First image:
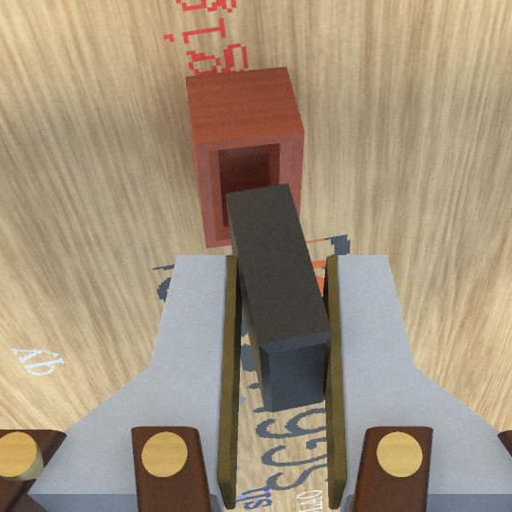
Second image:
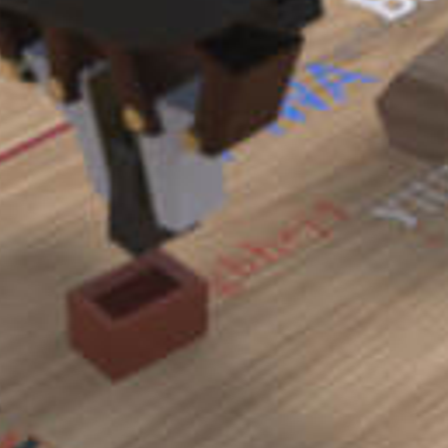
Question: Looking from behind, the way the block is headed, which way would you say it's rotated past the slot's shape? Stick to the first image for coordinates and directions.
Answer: Counterclockwise.

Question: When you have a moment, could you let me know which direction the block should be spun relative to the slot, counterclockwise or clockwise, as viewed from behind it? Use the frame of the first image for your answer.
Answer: Clockwise

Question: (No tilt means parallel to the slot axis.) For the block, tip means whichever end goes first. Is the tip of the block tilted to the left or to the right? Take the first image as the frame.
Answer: The tip is tilted to the left.

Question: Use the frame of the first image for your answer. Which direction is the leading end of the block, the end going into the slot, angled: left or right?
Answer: left

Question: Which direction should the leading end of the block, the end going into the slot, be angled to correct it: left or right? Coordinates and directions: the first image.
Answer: right

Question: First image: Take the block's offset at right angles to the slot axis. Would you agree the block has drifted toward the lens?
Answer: Yes
